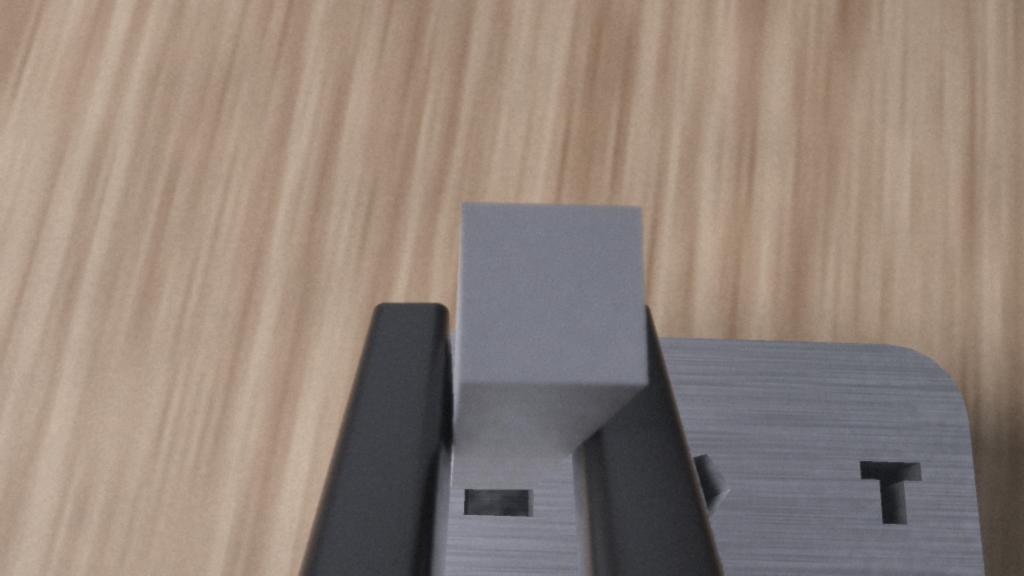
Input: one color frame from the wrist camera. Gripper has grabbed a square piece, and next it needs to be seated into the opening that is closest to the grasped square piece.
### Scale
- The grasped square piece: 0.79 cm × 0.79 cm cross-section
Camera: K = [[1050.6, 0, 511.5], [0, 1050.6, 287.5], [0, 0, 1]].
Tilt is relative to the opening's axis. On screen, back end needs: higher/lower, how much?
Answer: Higher, 2.6°
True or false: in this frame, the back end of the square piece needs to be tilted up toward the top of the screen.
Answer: True
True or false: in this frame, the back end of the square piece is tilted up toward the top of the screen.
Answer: False
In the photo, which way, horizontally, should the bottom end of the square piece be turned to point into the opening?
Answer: Right
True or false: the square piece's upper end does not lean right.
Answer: false
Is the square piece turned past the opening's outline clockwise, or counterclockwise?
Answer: counterclockwise
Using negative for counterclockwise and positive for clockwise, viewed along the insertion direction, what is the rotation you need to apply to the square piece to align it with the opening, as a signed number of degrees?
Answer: +1.6°
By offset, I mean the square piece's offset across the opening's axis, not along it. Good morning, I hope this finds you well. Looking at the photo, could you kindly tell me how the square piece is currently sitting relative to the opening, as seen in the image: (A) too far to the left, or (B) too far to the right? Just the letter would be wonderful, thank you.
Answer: A
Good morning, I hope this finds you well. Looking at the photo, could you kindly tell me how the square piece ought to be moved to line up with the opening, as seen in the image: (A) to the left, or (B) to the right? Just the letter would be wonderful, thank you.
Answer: B
